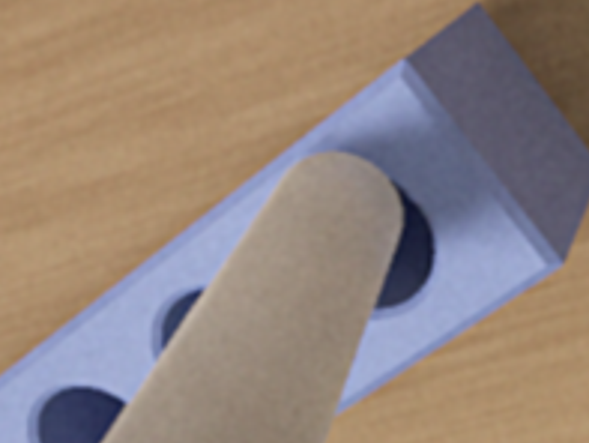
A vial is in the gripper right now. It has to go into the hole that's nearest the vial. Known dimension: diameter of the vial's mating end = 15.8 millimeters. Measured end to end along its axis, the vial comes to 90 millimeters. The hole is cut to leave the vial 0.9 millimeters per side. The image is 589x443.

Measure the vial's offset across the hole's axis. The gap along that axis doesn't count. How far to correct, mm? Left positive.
-2.6 mm
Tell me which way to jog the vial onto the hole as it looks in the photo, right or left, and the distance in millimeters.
Right, 2.6 millimeters
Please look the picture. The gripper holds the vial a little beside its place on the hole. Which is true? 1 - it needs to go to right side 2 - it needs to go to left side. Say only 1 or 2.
1
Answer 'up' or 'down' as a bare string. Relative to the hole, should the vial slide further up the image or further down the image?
down
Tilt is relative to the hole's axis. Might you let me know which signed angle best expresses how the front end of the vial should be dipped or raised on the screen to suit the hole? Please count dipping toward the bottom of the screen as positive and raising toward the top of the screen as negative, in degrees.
+2°
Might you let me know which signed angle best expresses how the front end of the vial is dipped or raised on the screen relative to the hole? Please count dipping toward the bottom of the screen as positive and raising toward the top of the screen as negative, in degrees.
-2°
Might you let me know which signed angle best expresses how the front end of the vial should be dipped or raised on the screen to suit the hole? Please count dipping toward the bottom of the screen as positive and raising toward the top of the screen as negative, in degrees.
+2°
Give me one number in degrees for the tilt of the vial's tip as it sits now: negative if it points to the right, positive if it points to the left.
+8°
